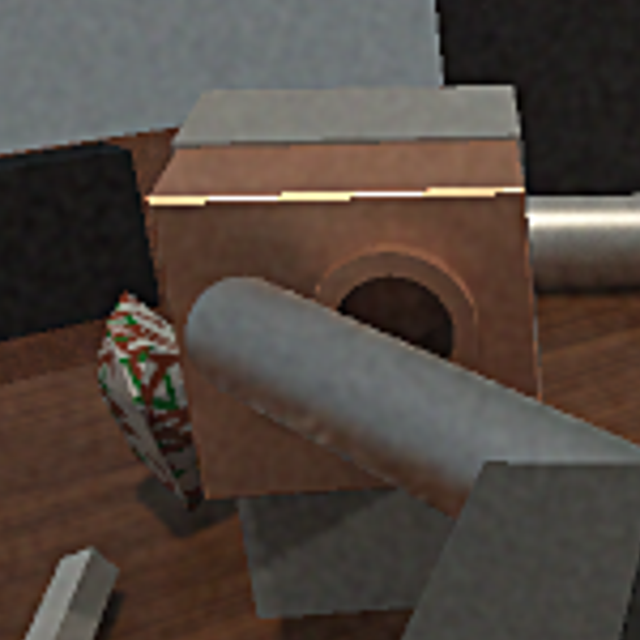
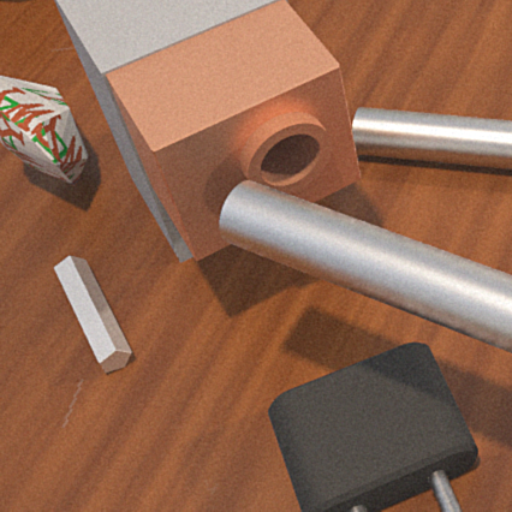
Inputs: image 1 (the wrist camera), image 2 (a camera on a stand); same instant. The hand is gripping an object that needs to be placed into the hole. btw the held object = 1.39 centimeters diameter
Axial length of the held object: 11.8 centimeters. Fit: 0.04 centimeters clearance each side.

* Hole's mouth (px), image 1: [394, 334]
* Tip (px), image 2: [240, 211]
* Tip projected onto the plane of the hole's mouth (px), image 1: [252, 309]
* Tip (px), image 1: [243, 335]
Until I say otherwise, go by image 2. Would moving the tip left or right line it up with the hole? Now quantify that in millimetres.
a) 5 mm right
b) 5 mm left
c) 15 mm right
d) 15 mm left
c
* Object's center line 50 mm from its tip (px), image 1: [467, 446]
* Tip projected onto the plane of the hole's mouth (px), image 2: [220, 181]
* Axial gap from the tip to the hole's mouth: 10 mm
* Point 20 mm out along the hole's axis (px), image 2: [332, 217]
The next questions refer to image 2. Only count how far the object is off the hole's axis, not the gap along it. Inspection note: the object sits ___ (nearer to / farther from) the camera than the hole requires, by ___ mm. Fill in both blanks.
Nearer to, 7 mm
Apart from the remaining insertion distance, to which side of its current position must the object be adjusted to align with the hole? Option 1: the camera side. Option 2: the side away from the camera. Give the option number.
2
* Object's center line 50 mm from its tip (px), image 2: [449, 290]
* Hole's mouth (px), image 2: [290, 160]
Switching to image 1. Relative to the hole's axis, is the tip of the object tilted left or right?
Left
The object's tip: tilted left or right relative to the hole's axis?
Left
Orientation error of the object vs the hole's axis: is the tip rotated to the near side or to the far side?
Far side
